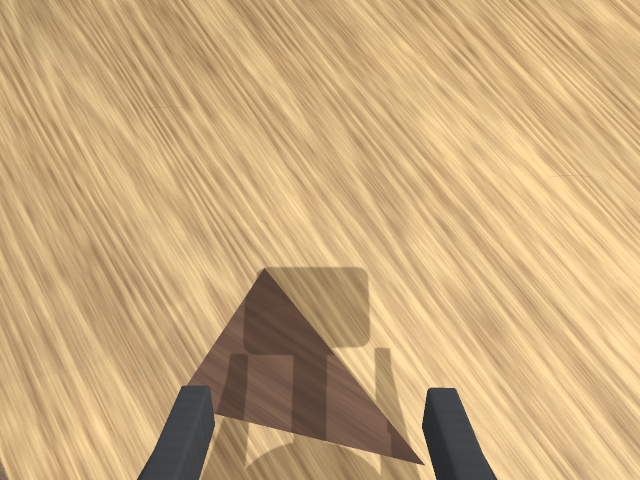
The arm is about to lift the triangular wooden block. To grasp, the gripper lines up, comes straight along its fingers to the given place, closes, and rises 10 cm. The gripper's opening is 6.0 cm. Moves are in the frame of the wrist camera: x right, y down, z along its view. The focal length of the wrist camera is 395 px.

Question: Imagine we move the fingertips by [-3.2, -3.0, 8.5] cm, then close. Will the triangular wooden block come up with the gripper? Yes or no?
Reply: No

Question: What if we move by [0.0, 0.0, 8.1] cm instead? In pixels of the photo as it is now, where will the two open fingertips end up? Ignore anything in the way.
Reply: [257, 336] and [380, 337]

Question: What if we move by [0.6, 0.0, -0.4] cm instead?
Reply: [232, 411] and [450, 413]

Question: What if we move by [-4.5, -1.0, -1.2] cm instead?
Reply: [24, 386] and [260, 388]

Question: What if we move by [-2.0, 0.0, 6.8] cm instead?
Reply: [210, 343] and [341, 344]

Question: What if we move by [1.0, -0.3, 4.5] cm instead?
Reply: [268, 350] and [418, 351]

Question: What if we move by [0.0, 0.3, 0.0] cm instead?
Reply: [213, 415] and [424, 417]

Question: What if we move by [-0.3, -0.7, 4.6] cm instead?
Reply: [236, 339] and [385, 340]
